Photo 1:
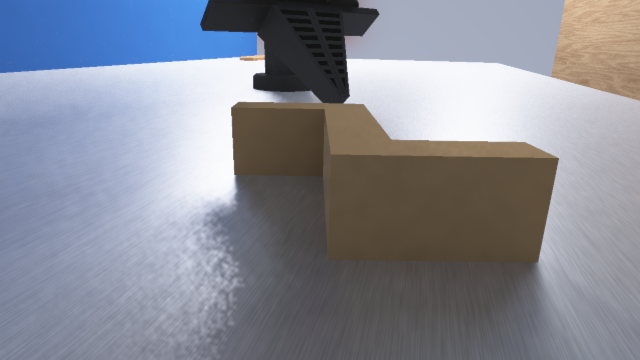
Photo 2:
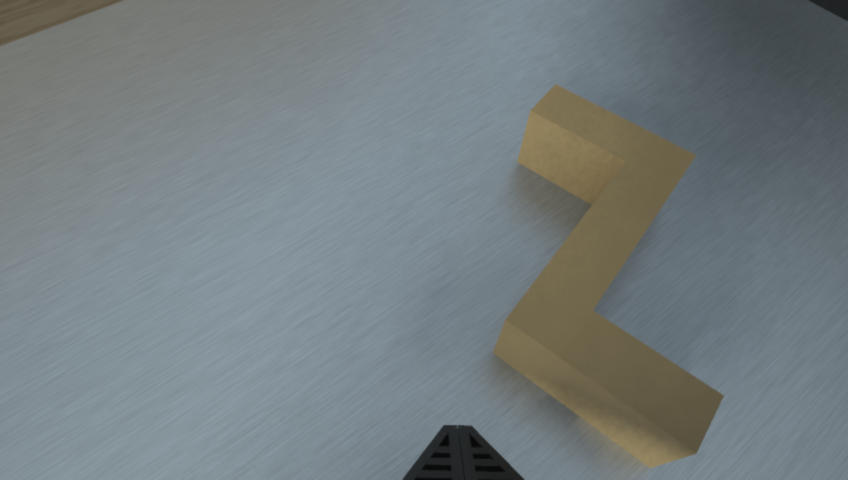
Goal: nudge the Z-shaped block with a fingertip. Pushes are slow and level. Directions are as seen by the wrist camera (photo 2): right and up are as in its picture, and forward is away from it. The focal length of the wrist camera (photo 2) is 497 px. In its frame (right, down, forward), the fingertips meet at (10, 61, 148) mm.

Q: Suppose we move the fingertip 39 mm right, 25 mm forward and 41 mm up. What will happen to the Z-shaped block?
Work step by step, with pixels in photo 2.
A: The push goes from (457, 445) to (562, 297).
In photo 2, it goes mostly up.
The center of mass is at (596, 251). Projected to the push's height, it's at (606, 236).
The push's line passes through the center of mass.
Pushing up, through the center of mass, slides it with almost no turn.
Answer: It slides along with almost no turn.

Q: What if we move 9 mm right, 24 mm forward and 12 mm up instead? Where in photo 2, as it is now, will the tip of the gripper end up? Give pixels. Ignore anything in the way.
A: (478, 381)
